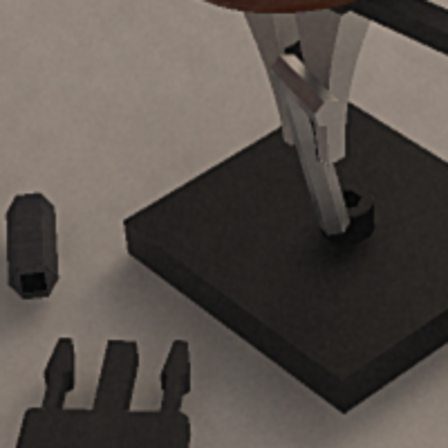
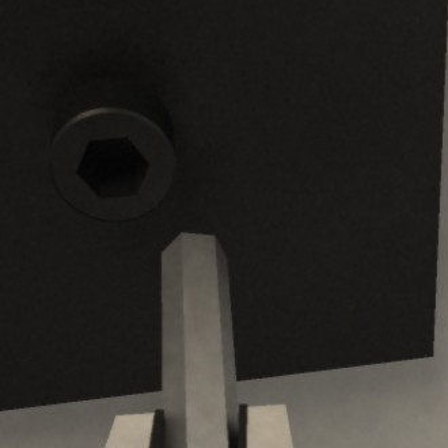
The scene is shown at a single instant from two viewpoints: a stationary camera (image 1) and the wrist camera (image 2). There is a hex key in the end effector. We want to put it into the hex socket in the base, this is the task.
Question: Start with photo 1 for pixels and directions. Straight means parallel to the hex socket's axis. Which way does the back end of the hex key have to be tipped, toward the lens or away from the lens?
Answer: Away from the lens

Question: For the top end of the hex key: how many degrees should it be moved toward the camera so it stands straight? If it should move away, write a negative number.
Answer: -4°

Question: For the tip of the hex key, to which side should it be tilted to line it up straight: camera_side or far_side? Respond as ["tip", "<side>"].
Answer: ["tip", "camera_side"]

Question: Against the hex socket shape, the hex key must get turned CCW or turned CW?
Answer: CCW

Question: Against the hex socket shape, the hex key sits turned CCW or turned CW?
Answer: CW

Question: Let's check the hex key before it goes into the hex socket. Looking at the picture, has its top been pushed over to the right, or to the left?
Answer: Left

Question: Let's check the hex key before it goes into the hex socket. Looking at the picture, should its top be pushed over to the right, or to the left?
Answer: Right

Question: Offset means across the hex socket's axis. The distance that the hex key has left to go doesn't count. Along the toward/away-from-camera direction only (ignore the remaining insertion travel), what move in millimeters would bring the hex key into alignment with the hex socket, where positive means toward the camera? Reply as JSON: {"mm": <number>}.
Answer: {"mm": -13}

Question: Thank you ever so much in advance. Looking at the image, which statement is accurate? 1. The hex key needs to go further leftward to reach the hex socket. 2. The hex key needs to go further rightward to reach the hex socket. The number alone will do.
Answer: 2
